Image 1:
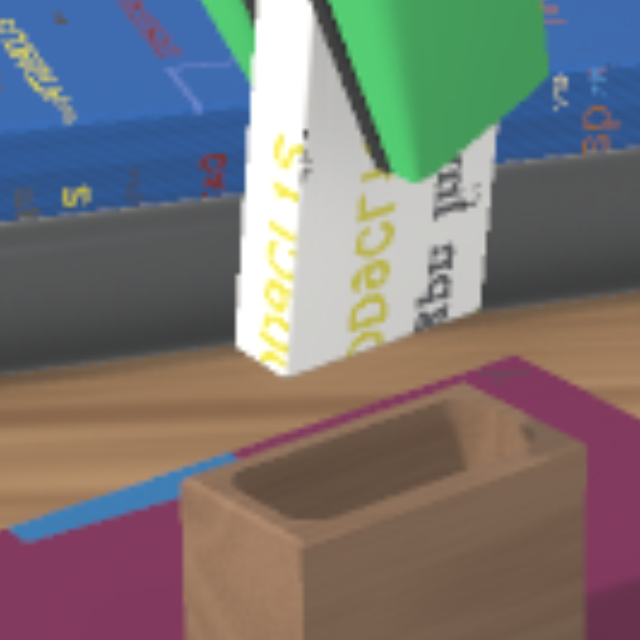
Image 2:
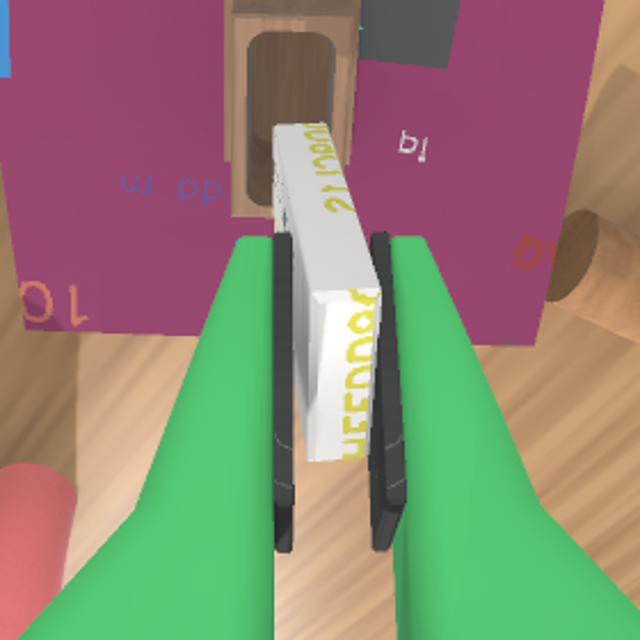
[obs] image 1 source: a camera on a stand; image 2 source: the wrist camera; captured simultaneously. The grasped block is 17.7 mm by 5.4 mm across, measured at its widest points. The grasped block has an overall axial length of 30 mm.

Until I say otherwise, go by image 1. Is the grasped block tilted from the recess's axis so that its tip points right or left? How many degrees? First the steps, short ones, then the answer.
Tip at (358, 332)
10 mm back along its center line: (368, 203)
If it were straight, that would be at (357, 196)
The difference has a component of 11.9 px right
At about 15.15 px/mm, that's 11.9 / 15.15 = 0.8 mm
Its tail end leans asin(0.8 / 10) = 5° that way, so its tip points left
Answer: Left, 5 degrees

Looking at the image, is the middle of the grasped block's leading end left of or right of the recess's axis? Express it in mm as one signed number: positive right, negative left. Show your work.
Tip at (358, 332), recess at (386, 458)
Gap along the axis ≈ 11.0 mm
Pushed straight in, it lands at (359, 477)
Its miss has a component of 26.5 px left
Scale that way ≈ 14.62 px/mm
Offset = 26.5 / 14.62 = 1.8 mm
Answer: -1.8

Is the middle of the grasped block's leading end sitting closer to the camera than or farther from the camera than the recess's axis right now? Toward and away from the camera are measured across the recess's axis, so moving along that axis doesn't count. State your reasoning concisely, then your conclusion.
Image 1: tip at (358, 332), recess at (386, 458)
Image 2: tip at (298, 198), recess at (289, 123)
Let g be the gap along the axis, d the offset away from image 1's camera, and s the offset to the right in image 1
s ≈ -1.8 mm
In image 1 it looks 8.5 mm out along the axis: 0.9 g + 0.44 d = 8.5
In image 2 it looks 7.7 mm out along the axis: 0.43 g - 0.58 d - 0.69 s = 7.7
Solving: g = 10.9 mm, d = -3.0 mm
Answer: Closer

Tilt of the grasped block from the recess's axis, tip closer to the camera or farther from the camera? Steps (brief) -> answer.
Tip at (358, 332)
10 mm back along its center line: (368, 203)
If it were straight, that would be at (357, 196)
The difference has a component of 5.3 px closer to the camera
At about 5.97 px/mm, that's 5.3 / 5.97 = 0.9 mm
Its tail end leans asin(0.9 / 10) = 5° that way, so its tip points farther from the camera
Answer: Farther

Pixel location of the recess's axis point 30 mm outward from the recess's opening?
(383, 54)

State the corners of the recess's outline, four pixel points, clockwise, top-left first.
(216, 478), (462, 393), (551, 439), (305, 527)

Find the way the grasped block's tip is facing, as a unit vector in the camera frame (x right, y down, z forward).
[-0.17, 0.81, 0.56]

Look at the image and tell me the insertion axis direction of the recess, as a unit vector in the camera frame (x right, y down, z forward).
[-0.08, 0.86, 0.51]

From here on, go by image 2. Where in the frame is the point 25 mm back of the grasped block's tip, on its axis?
(334, 348)

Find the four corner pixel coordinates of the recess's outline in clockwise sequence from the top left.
(247, 30), (337, 33), (327, 208), (244, 206)

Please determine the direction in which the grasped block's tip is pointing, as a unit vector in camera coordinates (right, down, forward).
[-0.10, -0.58, 0.81]

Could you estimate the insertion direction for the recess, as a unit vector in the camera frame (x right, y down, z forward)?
[0.02, -0.58, 0.81]

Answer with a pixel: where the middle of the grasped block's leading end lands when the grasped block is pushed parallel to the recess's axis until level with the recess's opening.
(298, 150)
